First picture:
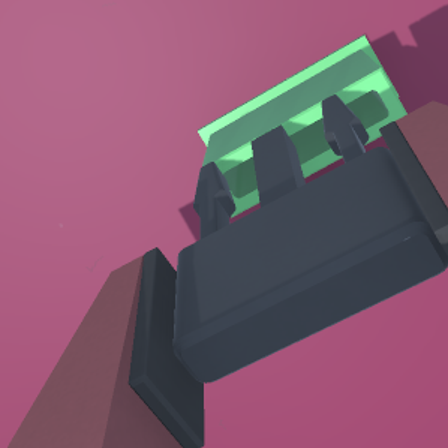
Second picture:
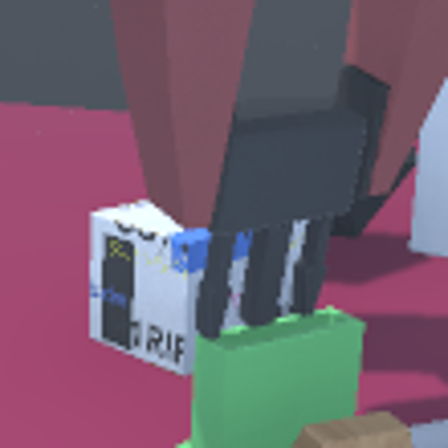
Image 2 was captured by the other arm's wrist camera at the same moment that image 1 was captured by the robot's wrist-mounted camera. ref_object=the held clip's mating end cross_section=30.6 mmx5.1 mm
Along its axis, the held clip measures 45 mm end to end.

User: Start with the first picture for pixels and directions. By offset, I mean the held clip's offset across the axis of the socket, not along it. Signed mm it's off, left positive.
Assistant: 5.4 mm

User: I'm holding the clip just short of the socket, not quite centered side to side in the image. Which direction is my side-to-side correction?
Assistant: Rightward.

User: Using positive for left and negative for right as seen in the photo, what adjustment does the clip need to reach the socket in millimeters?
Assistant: -5.4 mm

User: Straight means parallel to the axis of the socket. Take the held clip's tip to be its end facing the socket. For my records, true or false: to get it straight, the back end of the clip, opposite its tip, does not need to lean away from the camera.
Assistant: True

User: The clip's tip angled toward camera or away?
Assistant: toward

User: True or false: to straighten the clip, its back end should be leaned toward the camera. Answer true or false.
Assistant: true

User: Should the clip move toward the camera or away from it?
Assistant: away

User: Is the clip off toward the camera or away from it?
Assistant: toward

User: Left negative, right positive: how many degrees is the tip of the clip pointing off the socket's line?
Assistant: -2.3°

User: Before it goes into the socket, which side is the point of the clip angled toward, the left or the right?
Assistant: It's angled toward the left.

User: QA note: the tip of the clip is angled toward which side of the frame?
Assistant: Left
